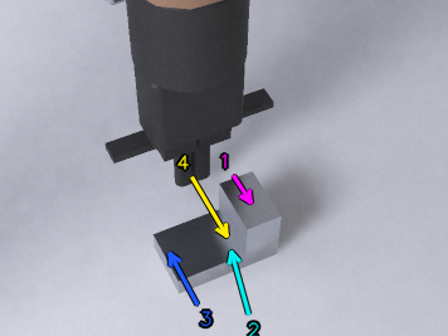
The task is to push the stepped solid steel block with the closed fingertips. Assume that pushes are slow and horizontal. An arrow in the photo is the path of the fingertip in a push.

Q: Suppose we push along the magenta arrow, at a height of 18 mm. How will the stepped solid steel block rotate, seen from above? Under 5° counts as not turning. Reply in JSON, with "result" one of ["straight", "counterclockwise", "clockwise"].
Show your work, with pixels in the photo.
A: The push goes from (234, 176) to (250, 202).
In the photo, it goes mostly down.
The center of mass is at (228, 232).
The push's line passes right of the center of mass.
Pushing down, right of the center of mass, turns it clockwise.
Answer: {"result": "clockwise"}
